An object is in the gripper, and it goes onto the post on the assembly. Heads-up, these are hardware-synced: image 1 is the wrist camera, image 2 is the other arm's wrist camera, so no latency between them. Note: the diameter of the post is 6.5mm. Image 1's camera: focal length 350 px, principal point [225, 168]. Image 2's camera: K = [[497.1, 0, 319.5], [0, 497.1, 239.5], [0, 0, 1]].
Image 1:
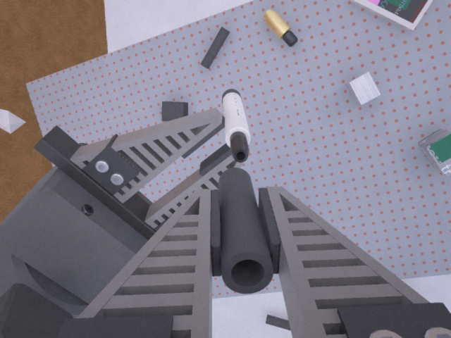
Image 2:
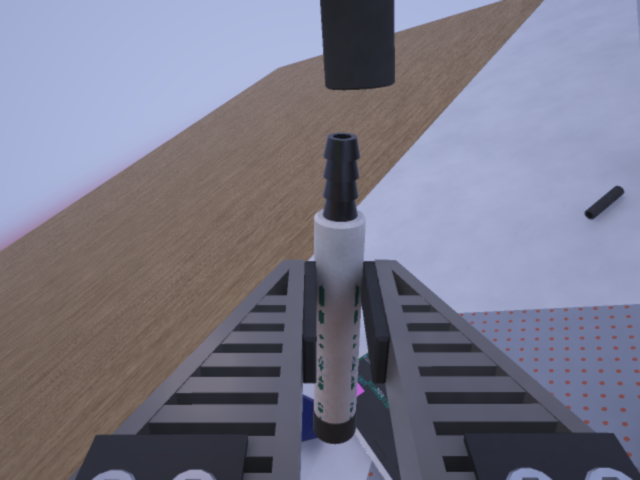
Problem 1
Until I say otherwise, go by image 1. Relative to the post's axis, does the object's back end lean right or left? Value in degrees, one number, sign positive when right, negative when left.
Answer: +1
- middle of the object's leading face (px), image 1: [234, 182]

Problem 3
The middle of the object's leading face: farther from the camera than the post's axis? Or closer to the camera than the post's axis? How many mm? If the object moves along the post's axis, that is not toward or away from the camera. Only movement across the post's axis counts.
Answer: farther, 4.6 mm

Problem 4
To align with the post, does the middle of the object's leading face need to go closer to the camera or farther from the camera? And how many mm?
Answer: closer, 4.6 mm
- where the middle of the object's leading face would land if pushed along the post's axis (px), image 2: [357, 144]
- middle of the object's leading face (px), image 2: [359, 85]
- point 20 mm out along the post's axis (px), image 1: [245, 185]
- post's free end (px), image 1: [240, 156]

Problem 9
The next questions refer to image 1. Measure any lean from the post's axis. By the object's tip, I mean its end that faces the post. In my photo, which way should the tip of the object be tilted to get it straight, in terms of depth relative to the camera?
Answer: Toward the camera
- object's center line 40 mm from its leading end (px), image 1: [245, 257]
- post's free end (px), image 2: [342, 136]
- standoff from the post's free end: 9.2 mm
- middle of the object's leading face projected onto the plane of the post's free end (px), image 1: [233, 169]
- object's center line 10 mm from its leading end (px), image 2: [357, 14]

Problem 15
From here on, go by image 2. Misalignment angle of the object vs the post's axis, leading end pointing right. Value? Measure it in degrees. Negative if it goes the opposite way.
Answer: +5

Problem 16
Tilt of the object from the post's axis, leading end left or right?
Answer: right
